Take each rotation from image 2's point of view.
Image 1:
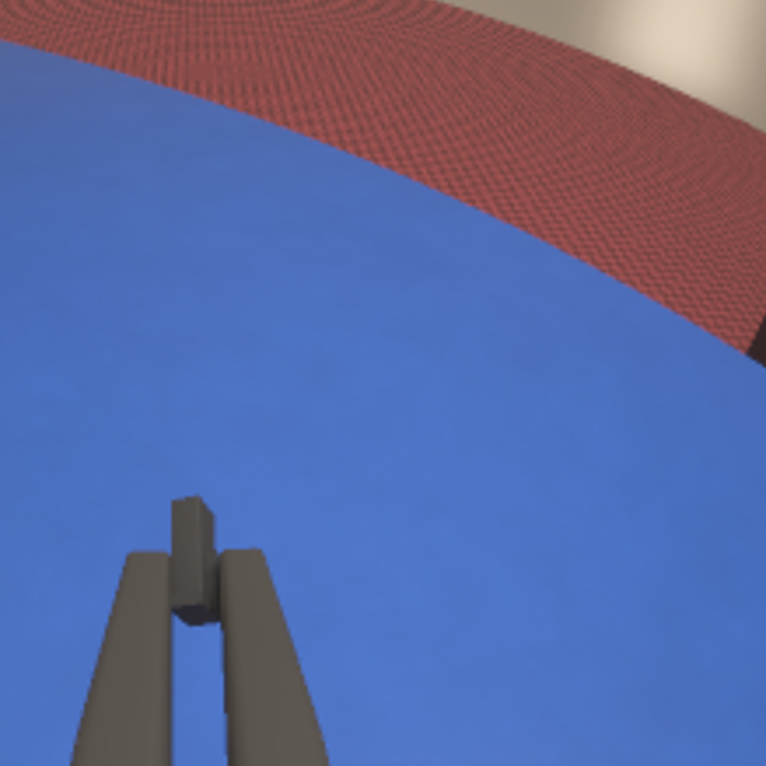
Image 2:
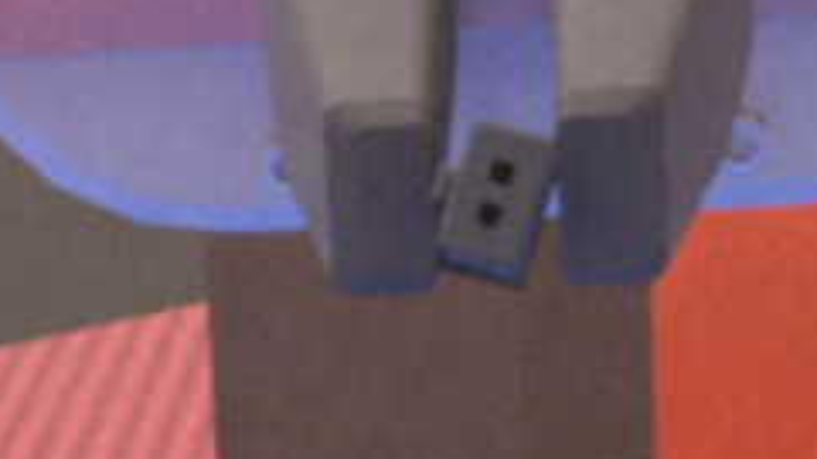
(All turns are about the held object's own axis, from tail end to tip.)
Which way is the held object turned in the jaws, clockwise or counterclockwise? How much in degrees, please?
19 deg clockwise
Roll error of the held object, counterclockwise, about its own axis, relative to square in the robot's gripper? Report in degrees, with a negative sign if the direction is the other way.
-19
